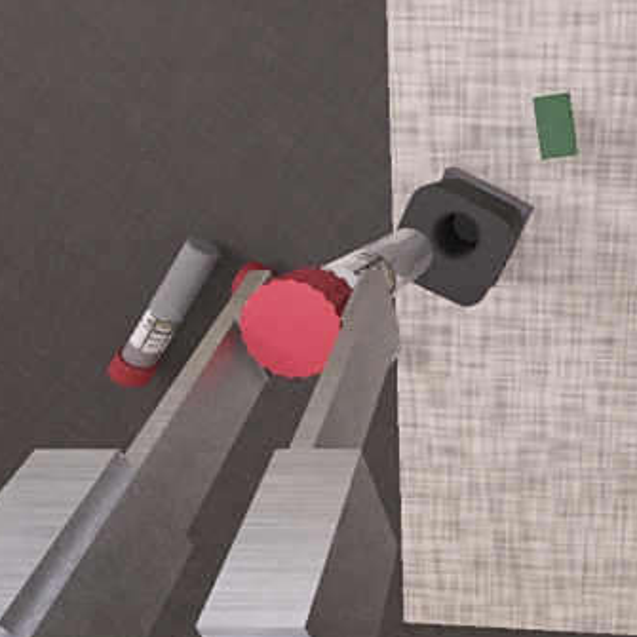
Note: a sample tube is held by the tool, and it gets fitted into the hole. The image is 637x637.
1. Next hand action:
Shift the sample tube 10.4 mm right. Then slide it straight in.

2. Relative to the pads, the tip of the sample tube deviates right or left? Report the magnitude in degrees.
0°

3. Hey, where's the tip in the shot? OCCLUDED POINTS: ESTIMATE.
[409, 252]

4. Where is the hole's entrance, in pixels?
[456, 236]

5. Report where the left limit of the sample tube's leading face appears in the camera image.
[387, 252]

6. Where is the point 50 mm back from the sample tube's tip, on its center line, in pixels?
[364, 281]

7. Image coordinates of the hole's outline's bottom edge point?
[457, 257]

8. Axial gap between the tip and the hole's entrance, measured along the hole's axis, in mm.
Unclear when looking along the axis: roughly 29 to 56 mm. A look from the side would settle it.

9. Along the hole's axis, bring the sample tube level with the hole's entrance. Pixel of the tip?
[432, 236]
